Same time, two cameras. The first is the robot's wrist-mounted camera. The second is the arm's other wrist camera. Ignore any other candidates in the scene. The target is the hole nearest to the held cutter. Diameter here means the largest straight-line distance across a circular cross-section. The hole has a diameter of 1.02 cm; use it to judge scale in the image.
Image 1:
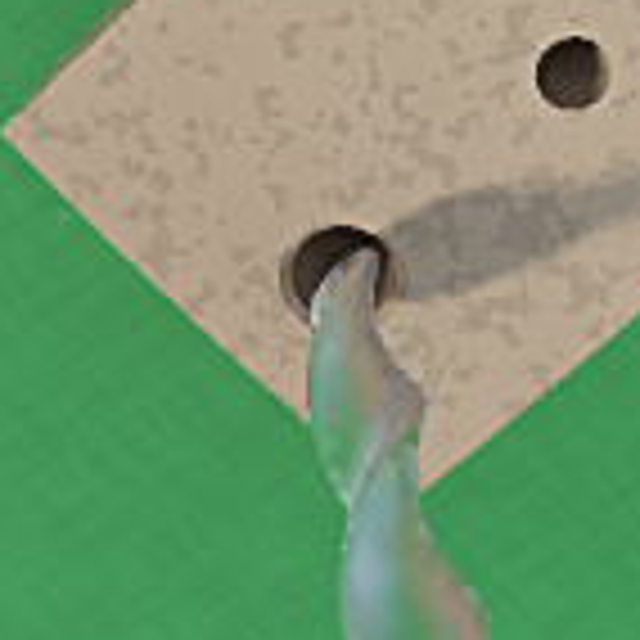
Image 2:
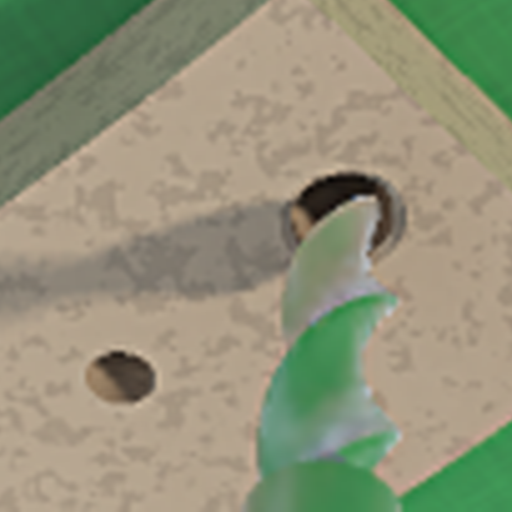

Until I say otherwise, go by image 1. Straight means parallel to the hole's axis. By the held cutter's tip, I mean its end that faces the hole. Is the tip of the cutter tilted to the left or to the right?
The tip is tilted to the left.

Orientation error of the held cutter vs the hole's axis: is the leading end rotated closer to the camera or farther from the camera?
closer

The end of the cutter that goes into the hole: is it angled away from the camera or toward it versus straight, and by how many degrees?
Toward the camera, 10°
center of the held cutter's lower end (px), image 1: (344, 289)
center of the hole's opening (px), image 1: (343, 278)
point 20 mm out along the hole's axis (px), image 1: (344, 377)
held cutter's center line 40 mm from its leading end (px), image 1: (410, 603)
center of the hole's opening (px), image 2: (343, 222)
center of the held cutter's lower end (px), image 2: (344, 234)
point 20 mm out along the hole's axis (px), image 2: (359, 332)
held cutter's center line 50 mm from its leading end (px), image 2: (323, 493)
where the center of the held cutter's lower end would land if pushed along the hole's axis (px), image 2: (342, 222)
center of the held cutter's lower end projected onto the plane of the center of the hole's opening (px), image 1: (344, 278)

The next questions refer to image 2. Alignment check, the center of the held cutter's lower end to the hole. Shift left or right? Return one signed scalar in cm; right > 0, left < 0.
0.01
